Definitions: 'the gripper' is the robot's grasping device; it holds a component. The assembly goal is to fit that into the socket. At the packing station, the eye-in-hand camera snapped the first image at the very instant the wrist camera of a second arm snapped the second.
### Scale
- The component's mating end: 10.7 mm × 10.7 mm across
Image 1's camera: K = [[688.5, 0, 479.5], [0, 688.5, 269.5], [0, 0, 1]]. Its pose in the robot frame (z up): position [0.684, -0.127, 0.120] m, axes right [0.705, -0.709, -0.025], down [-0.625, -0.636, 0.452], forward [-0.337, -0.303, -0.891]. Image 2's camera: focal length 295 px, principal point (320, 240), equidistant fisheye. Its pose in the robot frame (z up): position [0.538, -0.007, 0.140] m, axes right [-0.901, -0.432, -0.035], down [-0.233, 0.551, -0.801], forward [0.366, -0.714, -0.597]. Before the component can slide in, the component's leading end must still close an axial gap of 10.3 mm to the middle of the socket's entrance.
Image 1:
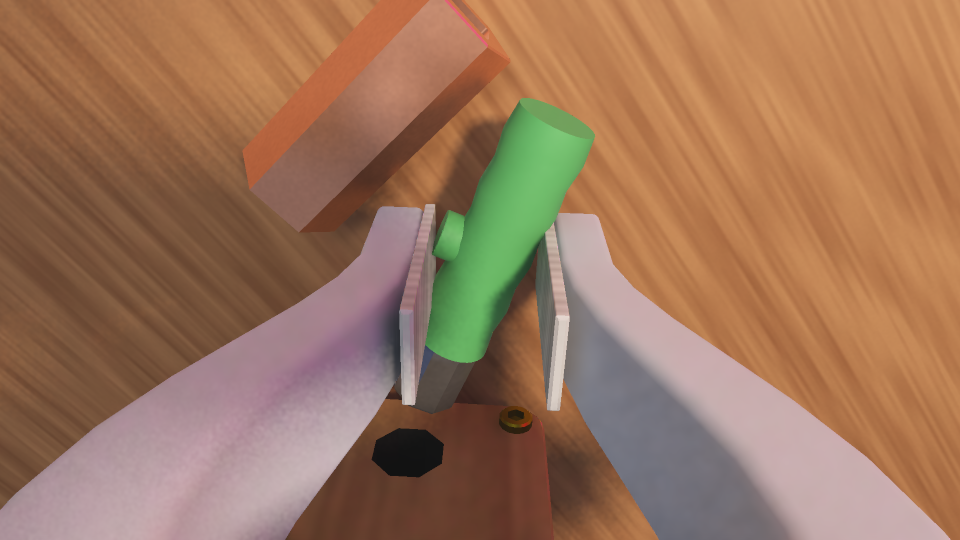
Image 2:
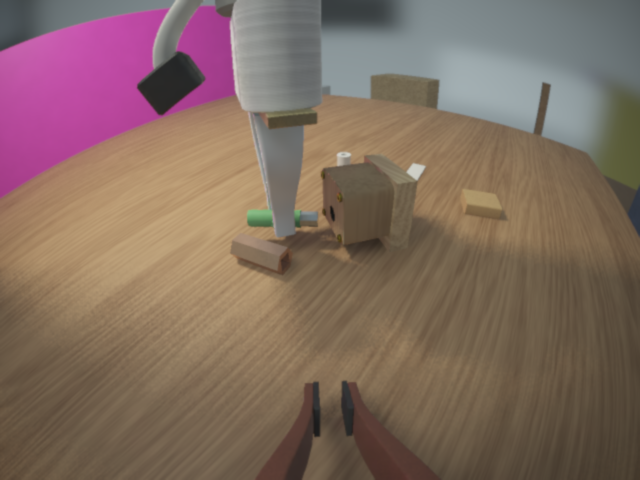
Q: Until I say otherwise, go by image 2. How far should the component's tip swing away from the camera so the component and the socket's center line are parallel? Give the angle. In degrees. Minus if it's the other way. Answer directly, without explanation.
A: +16.8

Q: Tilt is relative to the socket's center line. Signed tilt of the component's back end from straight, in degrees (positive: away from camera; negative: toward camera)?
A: +16.8°

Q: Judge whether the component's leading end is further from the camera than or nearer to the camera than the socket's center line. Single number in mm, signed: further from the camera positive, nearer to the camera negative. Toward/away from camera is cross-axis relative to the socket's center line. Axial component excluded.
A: +3.9

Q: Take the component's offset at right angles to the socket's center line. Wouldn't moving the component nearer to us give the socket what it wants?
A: Yes

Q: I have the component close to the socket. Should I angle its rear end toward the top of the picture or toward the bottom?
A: Bottom

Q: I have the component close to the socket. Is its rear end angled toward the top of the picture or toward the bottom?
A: Top
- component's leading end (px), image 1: (423, 391)
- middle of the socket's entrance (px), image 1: (408, 451)
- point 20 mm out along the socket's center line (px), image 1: (409, 358)
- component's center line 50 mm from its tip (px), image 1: (547, 138)
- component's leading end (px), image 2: (318, 219)
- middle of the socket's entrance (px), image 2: (332, 213)
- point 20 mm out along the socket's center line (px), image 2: (306, 218)
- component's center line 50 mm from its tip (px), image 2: (253, 218)
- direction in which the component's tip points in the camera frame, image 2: [1.00, 0.03, -0.07]
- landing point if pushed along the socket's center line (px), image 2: (331, 216)
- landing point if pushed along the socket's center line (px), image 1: (422, 437)

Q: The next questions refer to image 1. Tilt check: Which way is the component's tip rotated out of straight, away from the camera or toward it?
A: The tip is rotated 2.8° away from the camera.

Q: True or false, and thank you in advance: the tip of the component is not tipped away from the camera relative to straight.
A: False
